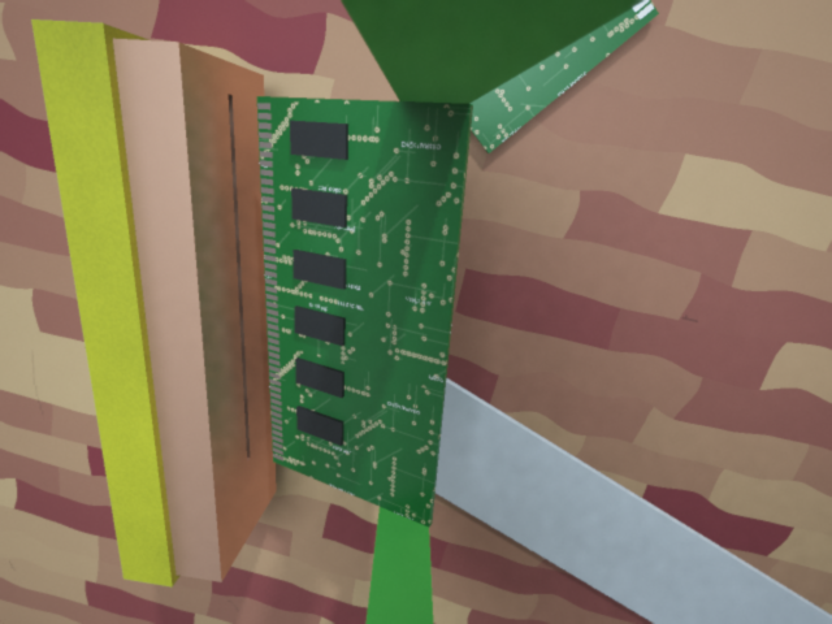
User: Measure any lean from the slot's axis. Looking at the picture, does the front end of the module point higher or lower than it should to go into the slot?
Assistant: higher

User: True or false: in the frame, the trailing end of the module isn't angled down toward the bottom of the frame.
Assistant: False

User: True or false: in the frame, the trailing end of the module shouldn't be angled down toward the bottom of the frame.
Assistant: True

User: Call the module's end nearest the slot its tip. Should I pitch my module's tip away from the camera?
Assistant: No.

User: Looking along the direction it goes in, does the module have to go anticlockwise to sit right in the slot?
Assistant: No
